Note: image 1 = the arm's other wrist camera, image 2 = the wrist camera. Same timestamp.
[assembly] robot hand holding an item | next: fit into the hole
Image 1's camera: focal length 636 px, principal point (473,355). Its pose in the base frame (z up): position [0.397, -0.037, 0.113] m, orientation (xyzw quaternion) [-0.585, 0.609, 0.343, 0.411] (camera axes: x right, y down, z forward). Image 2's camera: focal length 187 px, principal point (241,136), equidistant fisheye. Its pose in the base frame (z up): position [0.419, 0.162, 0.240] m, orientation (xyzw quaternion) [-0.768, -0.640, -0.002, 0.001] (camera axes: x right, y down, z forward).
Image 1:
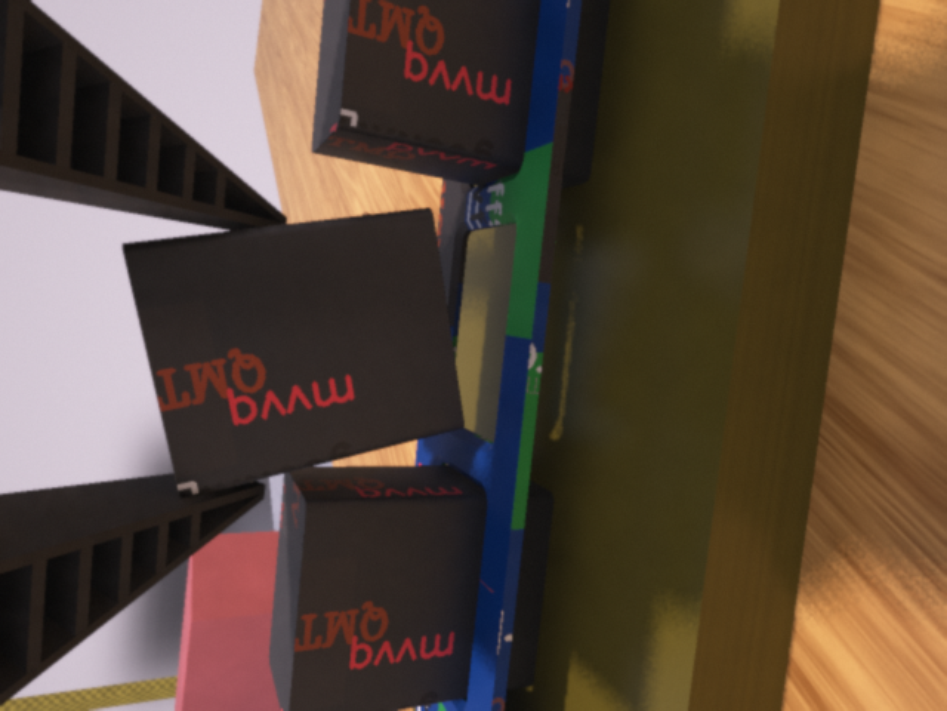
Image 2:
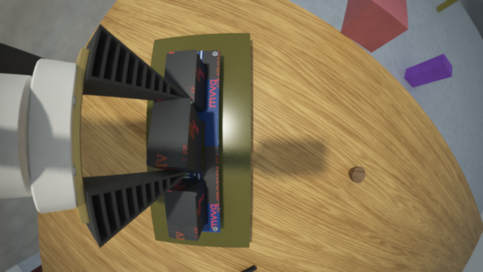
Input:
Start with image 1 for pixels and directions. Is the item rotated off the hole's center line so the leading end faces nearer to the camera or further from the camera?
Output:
nearer
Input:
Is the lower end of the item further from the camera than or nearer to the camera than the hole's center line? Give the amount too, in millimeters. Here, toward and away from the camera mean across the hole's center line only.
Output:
1 mm further
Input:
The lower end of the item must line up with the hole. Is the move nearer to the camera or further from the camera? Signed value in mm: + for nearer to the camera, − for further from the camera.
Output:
+1
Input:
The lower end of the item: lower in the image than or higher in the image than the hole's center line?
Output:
higher
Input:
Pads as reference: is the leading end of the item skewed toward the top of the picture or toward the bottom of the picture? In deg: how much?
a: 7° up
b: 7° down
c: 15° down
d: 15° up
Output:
d
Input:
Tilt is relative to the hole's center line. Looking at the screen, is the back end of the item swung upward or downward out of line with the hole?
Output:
downward
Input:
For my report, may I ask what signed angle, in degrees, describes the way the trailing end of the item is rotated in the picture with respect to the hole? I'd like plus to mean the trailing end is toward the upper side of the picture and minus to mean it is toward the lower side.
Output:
-15°
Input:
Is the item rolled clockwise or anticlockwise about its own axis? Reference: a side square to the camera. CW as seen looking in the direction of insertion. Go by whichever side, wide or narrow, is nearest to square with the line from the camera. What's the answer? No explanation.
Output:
clockwise
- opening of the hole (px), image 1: (472,329)
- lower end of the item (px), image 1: (428,318)
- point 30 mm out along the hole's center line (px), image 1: (355,319)
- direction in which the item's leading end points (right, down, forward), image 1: [0.92, -0.19, 0.35]
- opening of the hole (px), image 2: (189,145)
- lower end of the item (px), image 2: (187,148)
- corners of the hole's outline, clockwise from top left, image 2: (176,121), (204,121), (204,170), (176,169)
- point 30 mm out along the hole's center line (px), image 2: (181,147)
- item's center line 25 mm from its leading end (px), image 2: (180,142)
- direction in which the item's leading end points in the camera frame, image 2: [-0.05, 0.26, 0.96]
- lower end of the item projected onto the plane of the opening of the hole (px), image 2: (190,147)
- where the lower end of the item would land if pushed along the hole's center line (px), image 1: (472,322)
